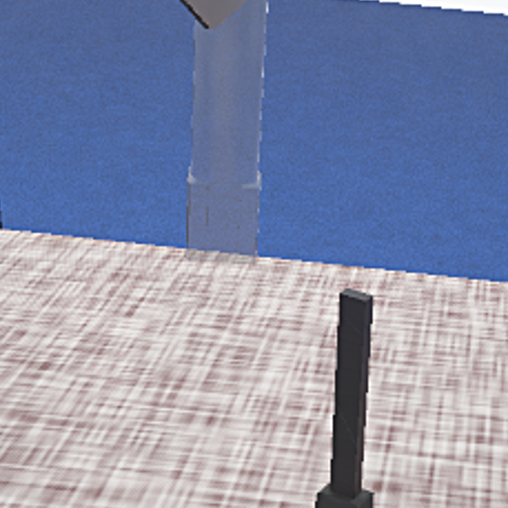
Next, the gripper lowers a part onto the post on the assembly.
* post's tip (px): (356, 294)
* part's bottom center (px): (221, 252)
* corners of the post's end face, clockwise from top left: (339, 293), (347, 287), (373, 295), (366, 300)
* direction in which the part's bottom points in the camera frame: [-0.13, 0.88, 0.46]
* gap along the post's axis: 0 mm
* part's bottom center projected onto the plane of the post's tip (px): (221, 254)
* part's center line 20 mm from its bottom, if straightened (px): (221, 161)

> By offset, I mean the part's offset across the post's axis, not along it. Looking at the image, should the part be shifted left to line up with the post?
No

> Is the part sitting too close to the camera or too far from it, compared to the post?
Too far

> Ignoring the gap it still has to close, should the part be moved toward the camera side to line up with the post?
Yes

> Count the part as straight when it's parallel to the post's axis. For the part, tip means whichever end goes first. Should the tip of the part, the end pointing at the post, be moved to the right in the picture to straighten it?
Yes

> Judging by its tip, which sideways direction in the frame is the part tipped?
Left

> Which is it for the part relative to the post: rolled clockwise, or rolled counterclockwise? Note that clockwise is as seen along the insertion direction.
counterclockwise
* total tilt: 2°
